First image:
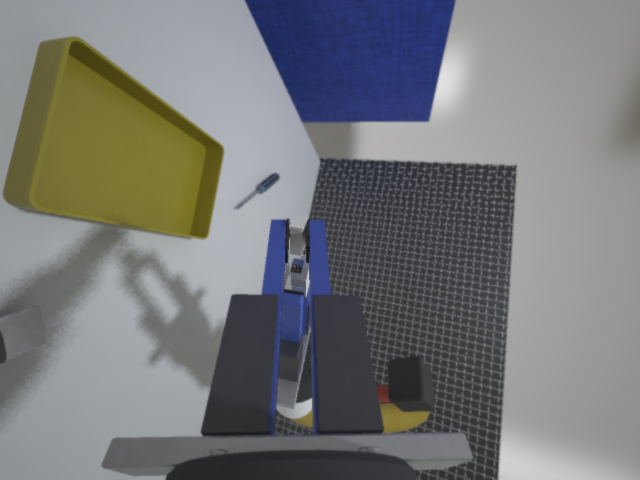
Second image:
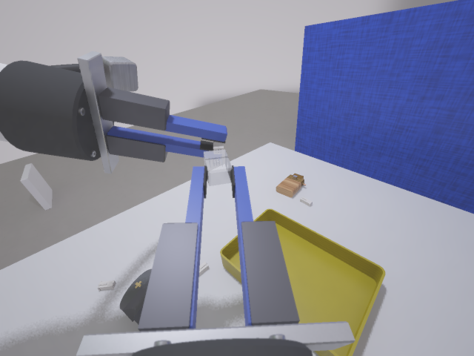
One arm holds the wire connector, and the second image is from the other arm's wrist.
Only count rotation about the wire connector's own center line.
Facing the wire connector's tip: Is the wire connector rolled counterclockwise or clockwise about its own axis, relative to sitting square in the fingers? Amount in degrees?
Counterclockwise, 15°

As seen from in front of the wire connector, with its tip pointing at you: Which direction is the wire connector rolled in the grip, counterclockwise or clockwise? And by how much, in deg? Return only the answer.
Counterclockwise, 15°

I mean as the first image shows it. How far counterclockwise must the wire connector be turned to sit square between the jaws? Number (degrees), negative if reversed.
15

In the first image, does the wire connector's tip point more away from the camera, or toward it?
Away

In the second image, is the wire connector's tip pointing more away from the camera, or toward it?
Toward
